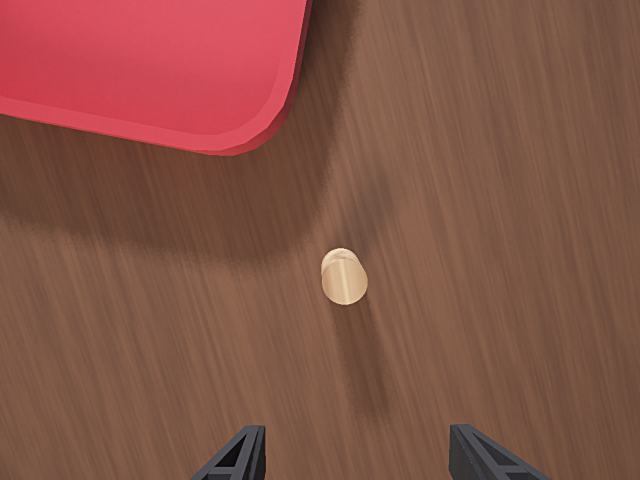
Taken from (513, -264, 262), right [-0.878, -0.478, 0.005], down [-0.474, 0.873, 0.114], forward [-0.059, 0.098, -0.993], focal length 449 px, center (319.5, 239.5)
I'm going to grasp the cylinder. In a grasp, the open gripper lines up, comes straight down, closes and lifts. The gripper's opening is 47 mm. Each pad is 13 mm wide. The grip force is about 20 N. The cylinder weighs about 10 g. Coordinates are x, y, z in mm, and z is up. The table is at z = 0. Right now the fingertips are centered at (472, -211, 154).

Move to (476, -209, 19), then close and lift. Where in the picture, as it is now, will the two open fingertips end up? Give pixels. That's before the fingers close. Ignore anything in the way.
(286, 308) and (370, 307)

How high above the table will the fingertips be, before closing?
19 mm

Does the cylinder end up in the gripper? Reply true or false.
false
